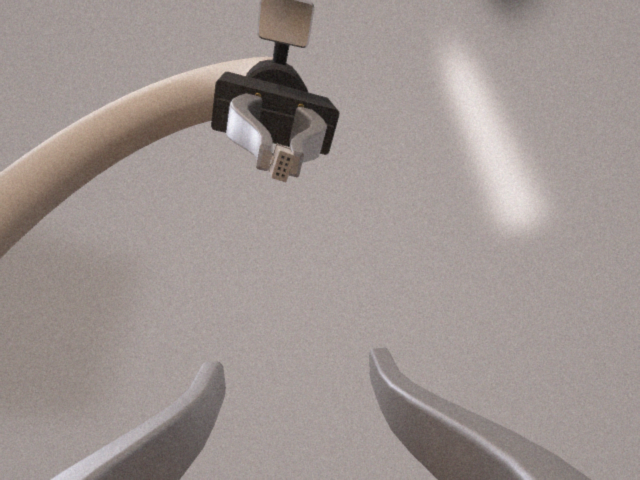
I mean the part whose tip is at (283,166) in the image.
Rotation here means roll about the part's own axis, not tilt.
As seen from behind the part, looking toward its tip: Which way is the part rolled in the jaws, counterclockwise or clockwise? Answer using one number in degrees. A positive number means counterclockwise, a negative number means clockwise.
+7
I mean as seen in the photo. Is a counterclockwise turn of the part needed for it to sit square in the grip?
Yes
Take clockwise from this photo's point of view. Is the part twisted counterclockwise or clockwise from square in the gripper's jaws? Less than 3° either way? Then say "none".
Clockwise
